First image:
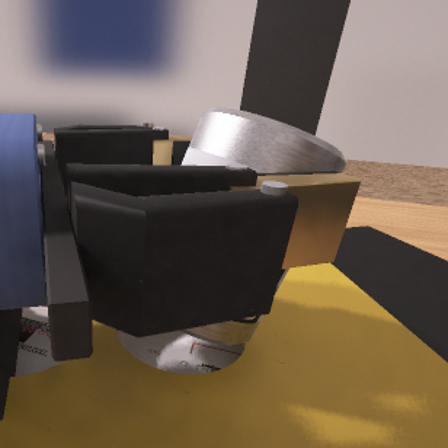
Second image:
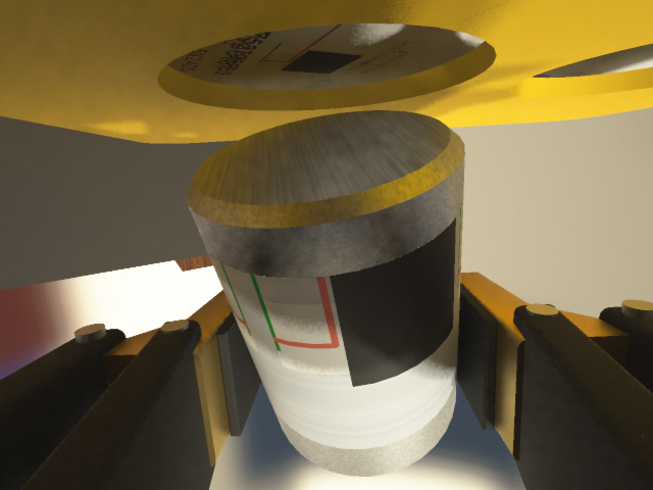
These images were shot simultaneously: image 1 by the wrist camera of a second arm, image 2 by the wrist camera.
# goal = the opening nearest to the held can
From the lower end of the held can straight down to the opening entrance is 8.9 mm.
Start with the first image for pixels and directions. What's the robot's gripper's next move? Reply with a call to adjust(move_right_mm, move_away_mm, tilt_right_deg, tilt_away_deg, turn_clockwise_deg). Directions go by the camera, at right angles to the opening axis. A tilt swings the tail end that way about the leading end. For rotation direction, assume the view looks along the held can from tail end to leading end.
adjust(-2.5, 0.9, -17, -14, 0)
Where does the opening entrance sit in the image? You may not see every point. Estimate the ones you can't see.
[179, 328]
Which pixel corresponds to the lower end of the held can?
[189, 311]
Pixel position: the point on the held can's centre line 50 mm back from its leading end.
[253, 175]
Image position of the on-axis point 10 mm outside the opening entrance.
[182, 306]
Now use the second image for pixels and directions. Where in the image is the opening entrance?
[326, 84]
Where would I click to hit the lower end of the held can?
[319, 146]
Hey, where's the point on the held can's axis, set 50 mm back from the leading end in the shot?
[356, 350]
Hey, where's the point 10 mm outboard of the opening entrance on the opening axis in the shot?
[330, 151]
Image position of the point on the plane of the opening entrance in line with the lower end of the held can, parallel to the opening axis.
[315, 88]
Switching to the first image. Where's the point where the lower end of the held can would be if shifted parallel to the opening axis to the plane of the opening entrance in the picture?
[186, 331]
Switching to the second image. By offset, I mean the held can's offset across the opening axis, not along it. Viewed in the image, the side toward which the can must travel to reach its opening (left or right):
Right
